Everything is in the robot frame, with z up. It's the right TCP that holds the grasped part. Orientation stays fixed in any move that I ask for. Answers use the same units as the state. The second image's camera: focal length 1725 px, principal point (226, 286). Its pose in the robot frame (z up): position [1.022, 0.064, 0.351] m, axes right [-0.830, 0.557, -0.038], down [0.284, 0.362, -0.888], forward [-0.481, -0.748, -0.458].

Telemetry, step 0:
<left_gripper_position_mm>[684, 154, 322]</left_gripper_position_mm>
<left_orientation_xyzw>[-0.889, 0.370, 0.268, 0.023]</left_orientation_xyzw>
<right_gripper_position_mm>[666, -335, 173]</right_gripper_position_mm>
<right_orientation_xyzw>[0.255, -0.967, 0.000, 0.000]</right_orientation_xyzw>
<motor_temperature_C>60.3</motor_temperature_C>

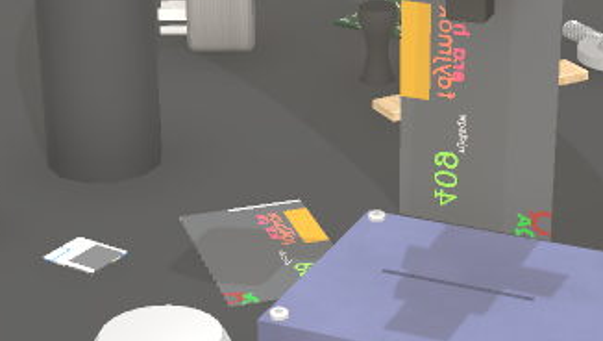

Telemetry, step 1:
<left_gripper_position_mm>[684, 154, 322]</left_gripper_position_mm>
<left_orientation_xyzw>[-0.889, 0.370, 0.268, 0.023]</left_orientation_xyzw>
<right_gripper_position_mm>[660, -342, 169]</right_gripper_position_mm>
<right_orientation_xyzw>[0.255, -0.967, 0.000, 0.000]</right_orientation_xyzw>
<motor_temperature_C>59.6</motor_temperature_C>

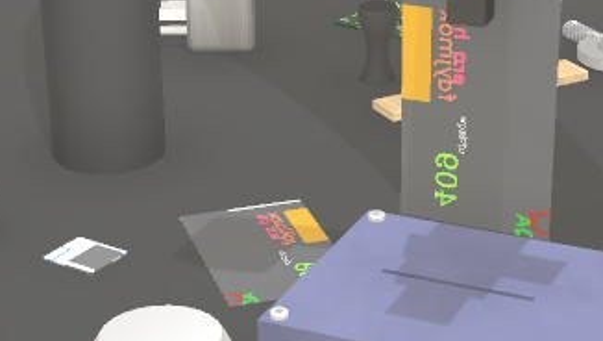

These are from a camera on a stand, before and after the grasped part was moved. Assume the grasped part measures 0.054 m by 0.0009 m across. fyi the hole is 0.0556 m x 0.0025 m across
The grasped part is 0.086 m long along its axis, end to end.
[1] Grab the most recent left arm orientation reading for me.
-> [-0.889, 0.370, 0.268, 0.023]
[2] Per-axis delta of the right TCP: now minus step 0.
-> [-6, -7, -4]
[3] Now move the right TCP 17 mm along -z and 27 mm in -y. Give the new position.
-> [660, -369, 152]
